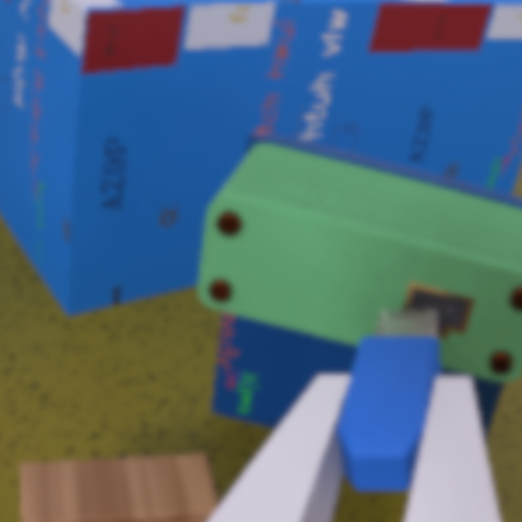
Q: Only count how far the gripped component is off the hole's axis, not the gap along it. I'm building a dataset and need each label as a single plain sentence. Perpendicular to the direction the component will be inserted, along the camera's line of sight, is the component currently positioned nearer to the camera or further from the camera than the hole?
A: It is positioned further from the camera.

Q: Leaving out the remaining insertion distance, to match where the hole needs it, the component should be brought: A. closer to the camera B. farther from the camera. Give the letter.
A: A

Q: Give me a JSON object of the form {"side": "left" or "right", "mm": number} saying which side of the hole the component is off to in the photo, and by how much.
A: {"side": "left", "mm": 5}

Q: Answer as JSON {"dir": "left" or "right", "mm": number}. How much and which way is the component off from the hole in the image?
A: {"dir": "left", "mm": 5}

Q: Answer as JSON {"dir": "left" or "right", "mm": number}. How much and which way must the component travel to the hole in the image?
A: {"dir": "right", "mm": 5}

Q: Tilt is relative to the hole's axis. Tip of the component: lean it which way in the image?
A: Right

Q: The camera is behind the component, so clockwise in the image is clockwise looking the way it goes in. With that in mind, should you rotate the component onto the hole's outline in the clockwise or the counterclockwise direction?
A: Rotate it in the clockwise direction.

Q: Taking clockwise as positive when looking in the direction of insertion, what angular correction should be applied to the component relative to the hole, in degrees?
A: 17°

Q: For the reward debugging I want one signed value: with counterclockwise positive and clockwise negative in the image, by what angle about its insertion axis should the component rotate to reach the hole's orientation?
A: -17°
